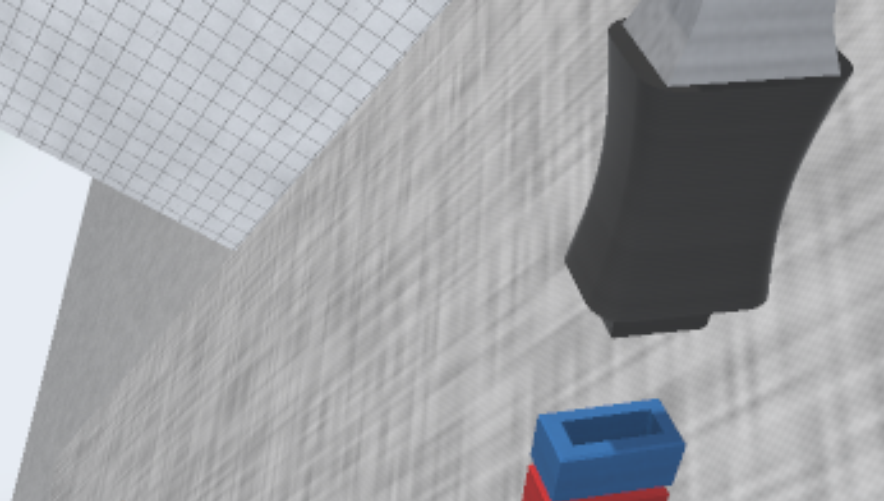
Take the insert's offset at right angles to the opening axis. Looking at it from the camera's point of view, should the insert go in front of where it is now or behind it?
front
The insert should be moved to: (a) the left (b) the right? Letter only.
a
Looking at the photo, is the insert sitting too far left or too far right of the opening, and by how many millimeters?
Too far right, 1 mm
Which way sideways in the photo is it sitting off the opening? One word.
right
